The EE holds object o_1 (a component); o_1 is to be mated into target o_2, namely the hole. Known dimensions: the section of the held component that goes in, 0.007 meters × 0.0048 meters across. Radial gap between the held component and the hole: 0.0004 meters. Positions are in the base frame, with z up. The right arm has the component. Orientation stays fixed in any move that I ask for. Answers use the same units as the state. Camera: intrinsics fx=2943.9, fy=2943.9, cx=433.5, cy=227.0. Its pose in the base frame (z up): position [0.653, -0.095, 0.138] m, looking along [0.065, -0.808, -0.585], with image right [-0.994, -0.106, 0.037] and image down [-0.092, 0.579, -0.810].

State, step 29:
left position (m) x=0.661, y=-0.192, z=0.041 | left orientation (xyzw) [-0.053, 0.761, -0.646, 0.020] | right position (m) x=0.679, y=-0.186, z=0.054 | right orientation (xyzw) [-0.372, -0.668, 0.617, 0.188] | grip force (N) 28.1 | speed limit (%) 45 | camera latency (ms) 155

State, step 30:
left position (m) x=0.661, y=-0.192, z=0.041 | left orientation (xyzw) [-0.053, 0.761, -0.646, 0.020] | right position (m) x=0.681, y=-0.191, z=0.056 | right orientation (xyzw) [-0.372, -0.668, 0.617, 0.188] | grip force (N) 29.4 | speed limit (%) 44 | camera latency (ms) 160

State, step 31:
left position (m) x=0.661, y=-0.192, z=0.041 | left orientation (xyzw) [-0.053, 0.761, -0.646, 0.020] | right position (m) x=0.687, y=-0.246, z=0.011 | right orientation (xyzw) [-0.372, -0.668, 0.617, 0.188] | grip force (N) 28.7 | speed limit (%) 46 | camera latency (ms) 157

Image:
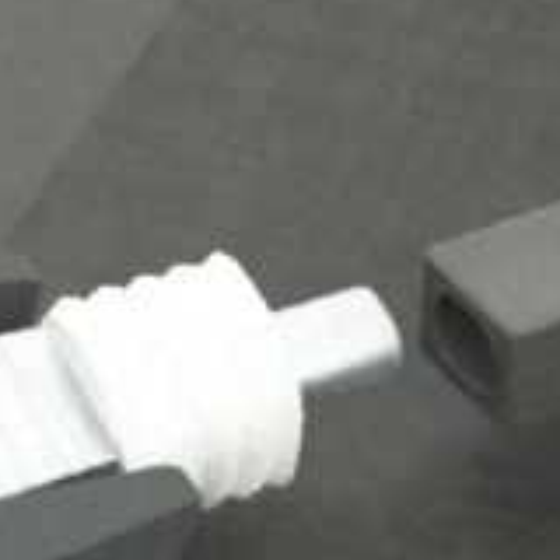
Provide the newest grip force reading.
28.7 N

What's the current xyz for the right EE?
x=0.687, y=-0.246, z=0.011
